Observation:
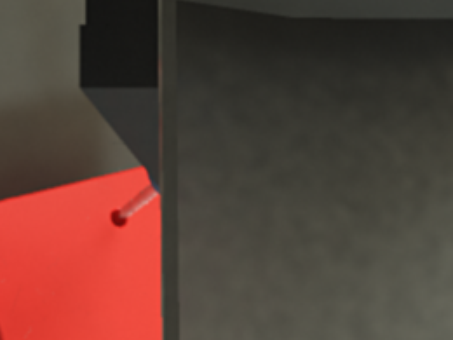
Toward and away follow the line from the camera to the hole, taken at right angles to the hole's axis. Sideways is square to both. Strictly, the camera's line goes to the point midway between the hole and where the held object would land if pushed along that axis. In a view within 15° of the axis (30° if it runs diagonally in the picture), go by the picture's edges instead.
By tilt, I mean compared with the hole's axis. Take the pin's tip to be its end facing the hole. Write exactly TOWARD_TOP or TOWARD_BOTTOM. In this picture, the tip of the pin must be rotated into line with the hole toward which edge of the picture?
TOWARD_TOP

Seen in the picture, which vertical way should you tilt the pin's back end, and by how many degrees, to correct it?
Down, 5°

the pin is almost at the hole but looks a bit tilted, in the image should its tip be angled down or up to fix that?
its tip should be angled up.

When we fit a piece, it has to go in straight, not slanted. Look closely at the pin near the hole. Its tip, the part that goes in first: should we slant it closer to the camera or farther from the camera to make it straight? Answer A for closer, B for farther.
A

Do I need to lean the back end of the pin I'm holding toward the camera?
No.
